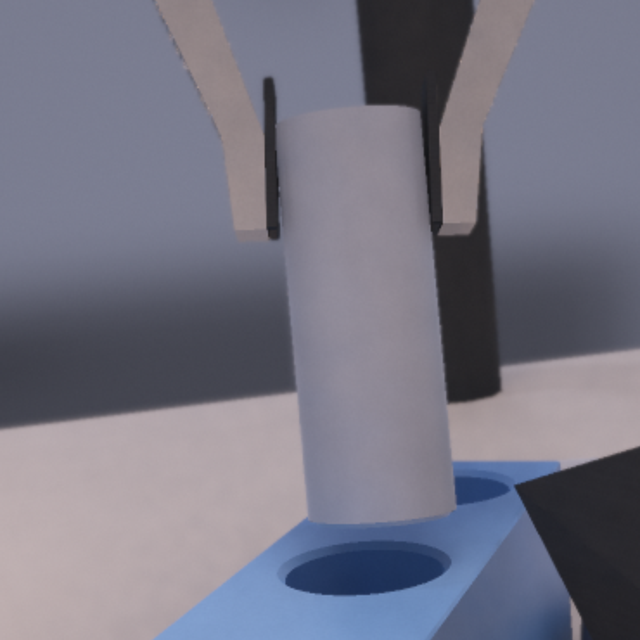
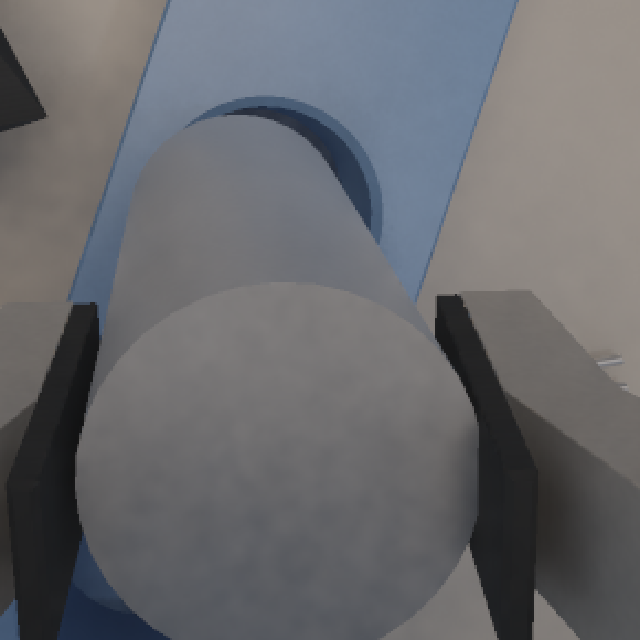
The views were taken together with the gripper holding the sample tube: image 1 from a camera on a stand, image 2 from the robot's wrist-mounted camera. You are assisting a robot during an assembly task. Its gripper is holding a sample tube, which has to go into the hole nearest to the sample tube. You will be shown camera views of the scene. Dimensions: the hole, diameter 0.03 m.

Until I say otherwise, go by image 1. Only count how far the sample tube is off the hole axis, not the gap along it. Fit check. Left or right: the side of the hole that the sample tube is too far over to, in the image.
Right
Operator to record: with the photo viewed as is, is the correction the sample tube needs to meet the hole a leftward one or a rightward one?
Leftward
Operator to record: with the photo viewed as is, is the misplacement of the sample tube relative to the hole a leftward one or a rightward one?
Rightward
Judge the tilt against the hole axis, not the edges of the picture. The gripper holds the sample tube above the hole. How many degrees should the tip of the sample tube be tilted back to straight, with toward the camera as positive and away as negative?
-8.8°
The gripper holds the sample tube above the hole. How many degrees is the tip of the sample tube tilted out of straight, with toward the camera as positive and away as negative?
+8.8°
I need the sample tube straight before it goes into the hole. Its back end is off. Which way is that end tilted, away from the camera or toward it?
Away from the camera.
